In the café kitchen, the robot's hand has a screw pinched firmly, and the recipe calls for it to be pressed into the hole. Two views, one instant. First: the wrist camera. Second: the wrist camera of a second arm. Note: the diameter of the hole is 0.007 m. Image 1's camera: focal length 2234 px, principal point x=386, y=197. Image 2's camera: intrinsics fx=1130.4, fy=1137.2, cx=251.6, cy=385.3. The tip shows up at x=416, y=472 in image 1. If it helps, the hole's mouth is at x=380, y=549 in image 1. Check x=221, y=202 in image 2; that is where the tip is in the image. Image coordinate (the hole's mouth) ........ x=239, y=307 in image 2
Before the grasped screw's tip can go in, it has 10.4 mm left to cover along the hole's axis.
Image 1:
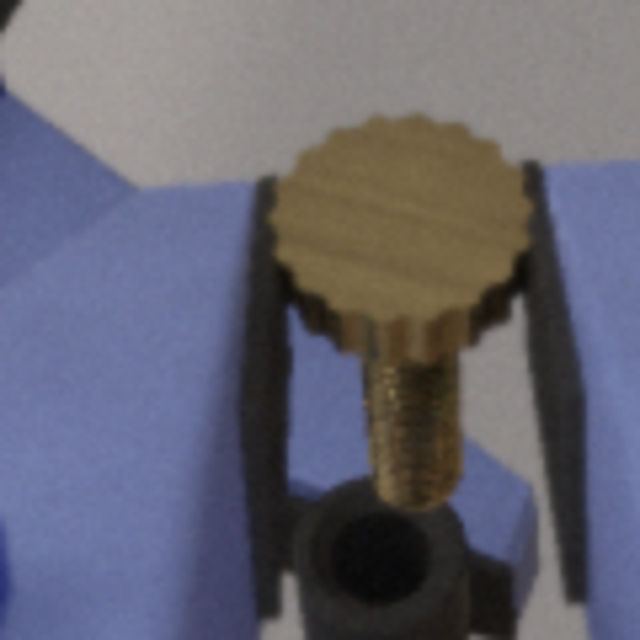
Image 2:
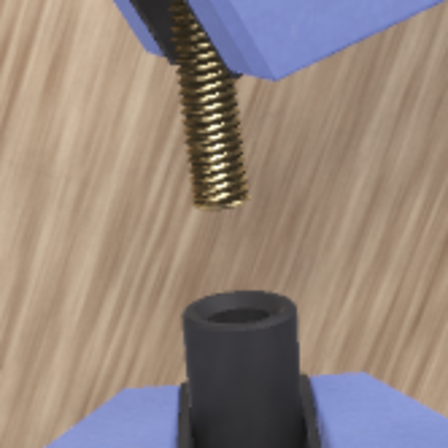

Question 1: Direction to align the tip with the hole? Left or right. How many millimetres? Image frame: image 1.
2.8 mm left
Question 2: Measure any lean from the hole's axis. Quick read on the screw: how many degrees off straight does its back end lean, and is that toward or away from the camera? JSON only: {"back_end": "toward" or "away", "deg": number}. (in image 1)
{"back_end": "away", "deg": 3}
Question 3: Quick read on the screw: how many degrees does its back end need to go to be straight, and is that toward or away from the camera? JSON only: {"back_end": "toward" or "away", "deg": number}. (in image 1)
{"back_end": "toward", "deg": 3}
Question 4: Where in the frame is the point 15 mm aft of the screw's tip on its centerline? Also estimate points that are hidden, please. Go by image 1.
x=408, y=337
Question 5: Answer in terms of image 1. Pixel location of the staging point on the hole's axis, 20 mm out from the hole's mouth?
x=366, y=397
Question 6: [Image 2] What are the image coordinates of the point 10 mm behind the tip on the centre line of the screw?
x=209, y=102
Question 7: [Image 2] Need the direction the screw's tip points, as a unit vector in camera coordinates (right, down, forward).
[0.10, 0.91, 0.41]
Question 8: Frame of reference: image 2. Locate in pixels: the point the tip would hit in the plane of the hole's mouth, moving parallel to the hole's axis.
x=228, y=300
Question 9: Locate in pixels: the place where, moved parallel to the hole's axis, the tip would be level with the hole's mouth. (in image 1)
x=421, y=547
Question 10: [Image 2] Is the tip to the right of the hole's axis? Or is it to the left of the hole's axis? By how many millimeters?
1.1 mm left
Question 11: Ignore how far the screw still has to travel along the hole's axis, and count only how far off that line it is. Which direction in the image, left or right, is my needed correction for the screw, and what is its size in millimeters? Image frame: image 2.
Right, 1.1 mm
